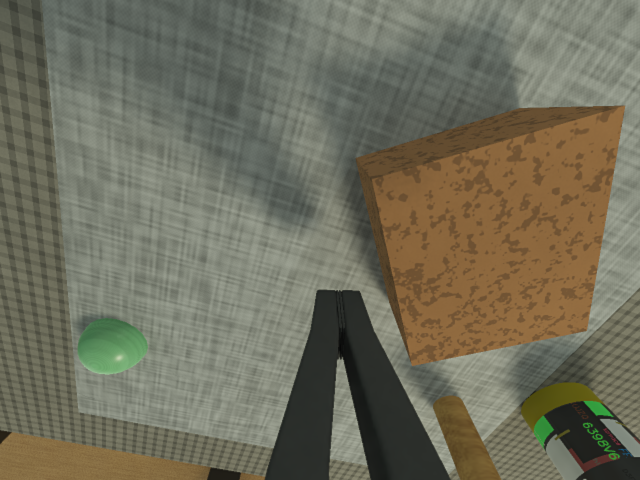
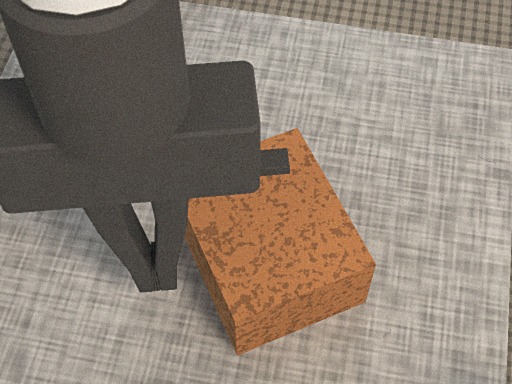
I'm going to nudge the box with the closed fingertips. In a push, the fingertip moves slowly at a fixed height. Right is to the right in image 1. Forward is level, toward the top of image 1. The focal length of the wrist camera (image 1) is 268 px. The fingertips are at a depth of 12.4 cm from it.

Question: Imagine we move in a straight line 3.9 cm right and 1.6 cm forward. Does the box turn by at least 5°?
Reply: No.

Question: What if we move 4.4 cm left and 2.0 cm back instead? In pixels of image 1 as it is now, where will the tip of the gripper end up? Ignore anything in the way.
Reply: (246, 337)
